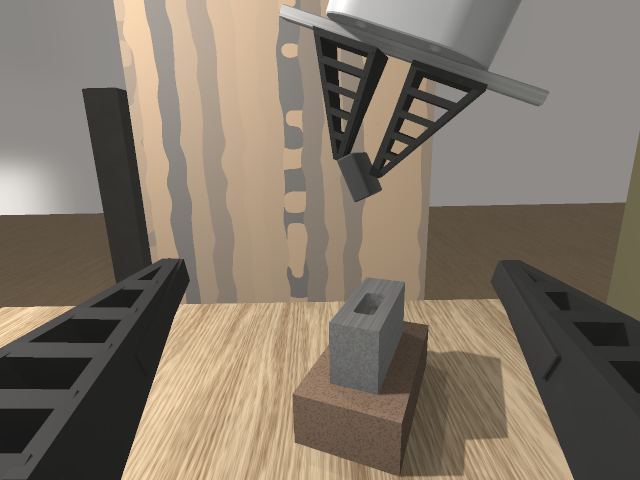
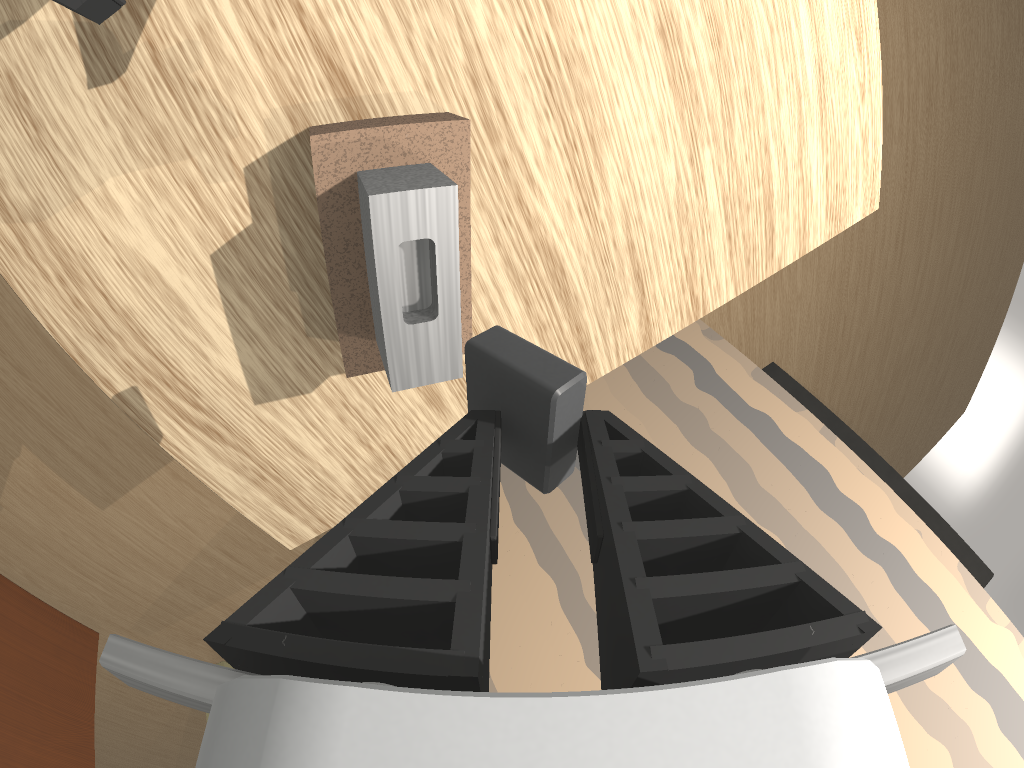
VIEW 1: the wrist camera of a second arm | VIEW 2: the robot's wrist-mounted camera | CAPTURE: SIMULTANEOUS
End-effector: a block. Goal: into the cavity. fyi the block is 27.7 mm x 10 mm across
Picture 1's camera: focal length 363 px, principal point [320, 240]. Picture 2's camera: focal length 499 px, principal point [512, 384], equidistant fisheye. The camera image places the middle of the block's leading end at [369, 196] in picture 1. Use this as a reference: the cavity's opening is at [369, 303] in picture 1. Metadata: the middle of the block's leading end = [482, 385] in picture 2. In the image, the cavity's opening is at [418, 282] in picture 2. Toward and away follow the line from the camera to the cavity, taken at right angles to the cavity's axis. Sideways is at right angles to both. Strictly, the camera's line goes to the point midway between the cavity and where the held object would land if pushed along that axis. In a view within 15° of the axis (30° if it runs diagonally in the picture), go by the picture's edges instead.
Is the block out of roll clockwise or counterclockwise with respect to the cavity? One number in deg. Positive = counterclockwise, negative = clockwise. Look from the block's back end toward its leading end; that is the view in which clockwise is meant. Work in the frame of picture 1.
+1

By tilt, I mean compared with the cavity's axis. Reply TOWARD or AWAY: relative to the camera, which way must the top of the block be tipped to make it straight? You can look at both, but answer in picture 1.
TOWARD

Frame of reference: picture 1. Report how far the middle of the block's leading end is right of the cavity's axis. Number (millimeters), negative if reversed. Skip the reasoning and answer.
-1.1

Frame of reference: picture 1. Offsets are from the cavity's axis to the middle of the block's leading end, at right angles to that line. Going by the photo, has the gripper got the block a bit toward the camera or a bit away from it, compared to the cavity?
A bit toward the camera, 4.6 mm.

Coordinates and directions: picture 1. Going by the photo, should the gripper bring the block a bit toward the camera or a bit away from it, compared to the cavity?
A bit away from the camera, 4.6 mm.

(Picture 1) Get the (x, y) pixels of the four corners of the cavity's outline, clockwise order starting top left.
[366, 292], [385, 295], [373, 315], [352, 312]

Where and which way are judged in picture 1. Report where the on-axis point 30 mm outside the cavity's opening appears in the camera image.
[370, 254]

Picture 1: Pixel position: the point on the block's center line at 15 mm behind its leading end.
[358, 170]

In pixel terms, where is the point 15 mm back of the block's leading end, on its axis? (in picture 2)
[534, 418]

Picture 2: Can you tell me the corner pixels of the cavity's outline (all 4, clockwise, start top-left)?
[396, 242], [434, 237], [439, 319], [404, 326]

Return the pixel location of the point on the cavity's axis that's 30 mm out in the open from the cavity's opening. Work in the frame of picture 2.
[442, 327]

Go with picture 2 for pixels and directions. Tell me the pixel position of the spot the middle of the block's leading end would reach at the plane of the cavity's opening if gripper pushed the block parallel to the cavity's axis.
[417, 269]

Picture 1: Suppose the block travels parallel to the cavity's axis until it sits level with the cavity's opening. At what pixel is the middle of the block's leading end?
[367, 306]

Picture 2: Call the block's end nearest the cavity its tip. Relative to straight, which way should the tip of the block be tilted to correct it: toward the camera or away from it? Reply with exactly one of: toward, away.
away

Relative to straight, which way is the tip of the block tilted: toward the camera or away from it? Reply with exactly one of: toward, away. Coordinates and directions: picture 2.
toward

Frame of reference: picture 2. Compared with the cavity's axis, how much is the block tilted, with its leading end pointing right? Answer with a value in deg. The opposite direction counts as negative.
-22

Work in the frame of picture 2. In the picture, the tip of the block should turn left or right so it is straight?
right
